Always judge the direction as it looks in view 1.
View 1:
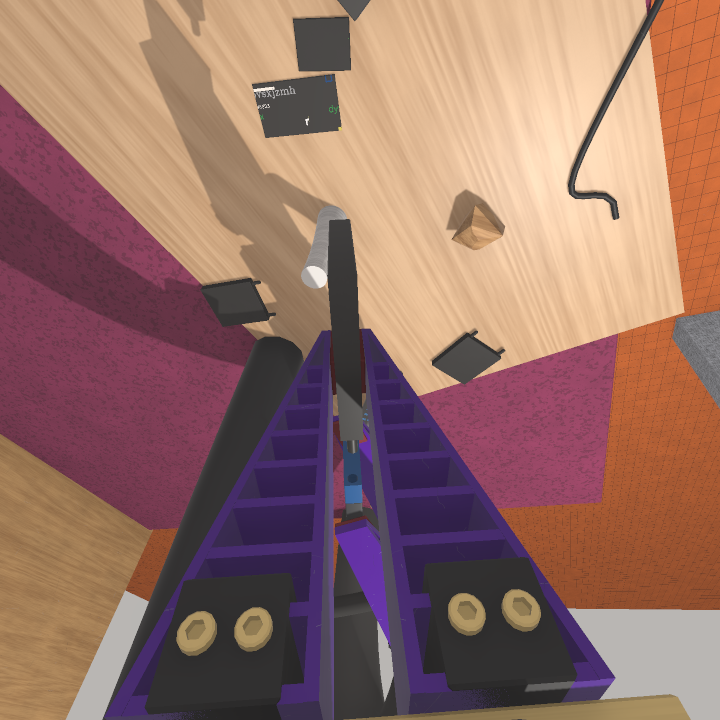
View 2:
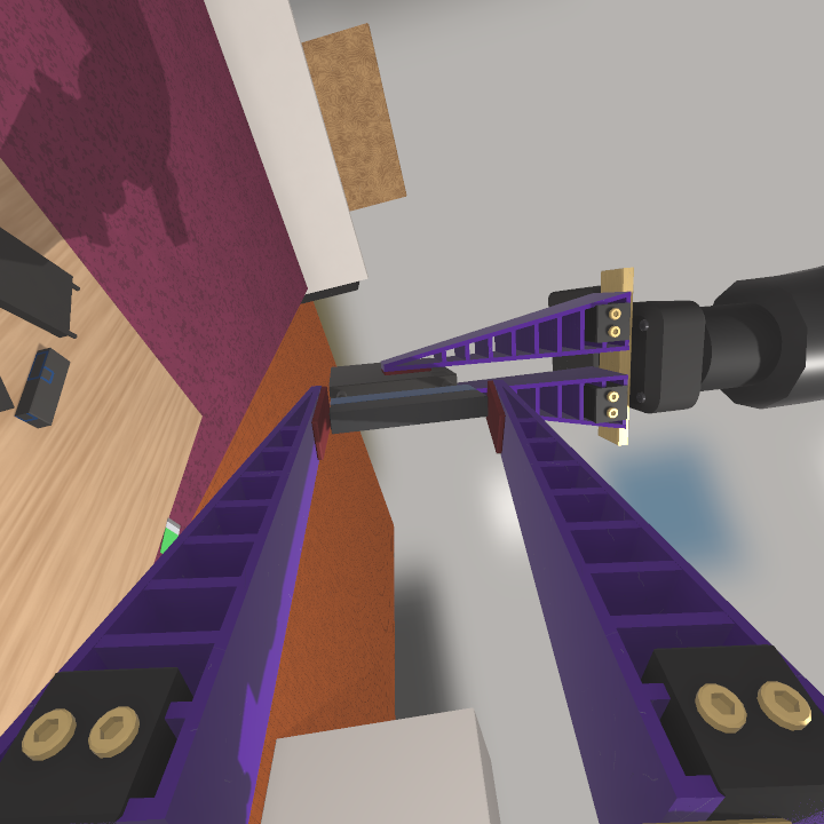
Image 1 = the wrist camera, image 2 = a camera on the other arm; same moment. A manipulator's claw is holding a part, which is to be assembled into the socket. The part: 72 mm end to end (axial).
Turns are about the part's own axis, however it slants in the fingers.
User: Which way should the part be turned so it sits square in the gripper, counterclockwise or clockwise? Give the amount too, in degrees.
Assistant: 0°

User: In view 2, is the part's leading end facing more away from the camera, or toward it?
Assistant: Toward
